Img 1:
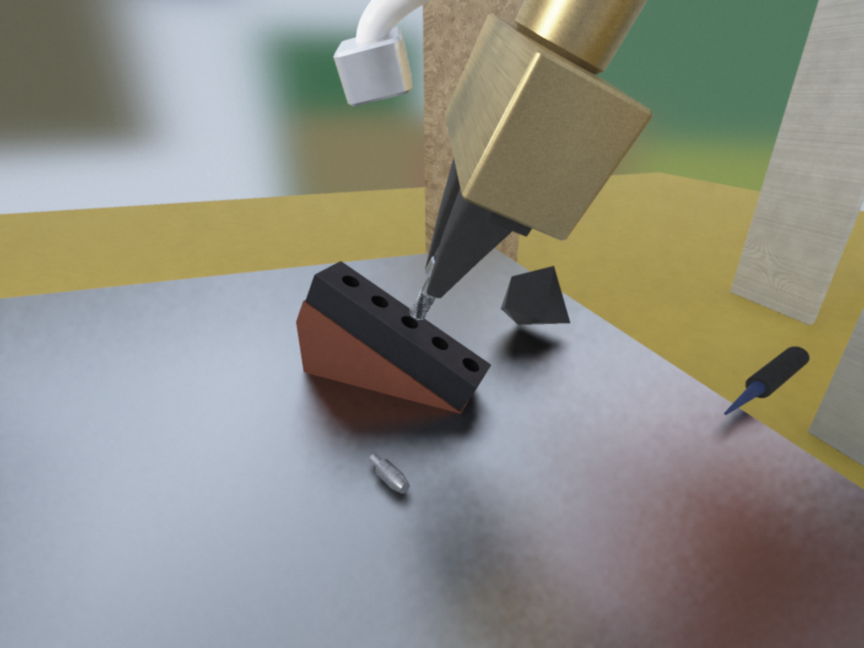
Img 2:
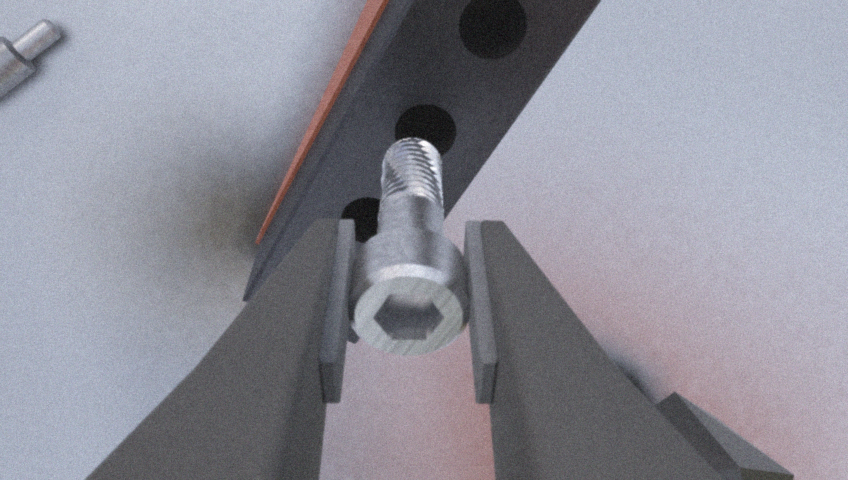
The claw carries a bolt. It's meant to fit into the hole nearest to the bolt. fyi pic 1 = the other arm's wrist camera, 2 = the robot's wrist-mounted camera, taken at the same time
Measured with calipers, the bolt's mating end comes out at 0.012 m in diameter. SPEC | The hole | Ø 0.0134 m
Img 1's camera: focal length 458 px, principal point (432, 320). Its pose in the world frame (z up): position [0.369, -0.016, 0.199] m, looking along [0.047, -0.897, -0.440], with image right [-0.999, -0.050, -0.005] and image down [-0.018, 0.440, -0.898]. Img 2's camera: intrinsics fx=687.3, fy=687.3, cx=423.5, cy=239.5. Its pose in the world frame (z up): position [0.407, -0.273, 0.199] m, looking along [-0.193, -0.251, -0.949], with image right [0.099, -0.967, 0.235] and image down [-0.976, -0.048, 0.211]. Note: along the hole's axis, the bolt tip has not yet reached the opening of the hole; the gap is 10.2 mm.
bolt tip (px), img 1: (416, 314)
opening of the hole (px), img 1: (409, 322)
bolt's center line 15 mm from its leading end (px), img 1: (425, 298)
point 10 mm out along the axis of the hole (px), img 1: (415, 312)
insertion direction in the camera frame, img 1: [-0.41, 0.72, 0.56]
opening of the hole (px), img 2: (425, 132)
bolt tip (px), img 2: (412, 162)
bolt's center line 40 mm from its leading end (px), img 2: (409, 290)
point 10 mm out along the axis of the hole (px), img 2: (426, 156)
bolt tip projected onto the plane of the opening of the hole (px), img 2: (412, 138)
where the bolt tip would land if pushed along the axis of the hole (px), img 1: (411, 325)

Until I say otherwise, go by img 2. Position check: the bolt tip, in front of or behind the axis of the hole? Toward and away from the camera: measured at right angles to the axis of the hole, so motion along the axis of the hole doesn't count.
behind

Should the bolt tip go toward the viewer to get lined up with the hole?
yes

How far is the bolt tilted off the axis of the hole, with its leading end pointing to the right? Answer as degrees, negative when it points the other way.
1

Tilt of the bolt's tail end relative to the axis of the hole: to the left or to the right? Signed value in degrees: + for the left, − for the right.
1
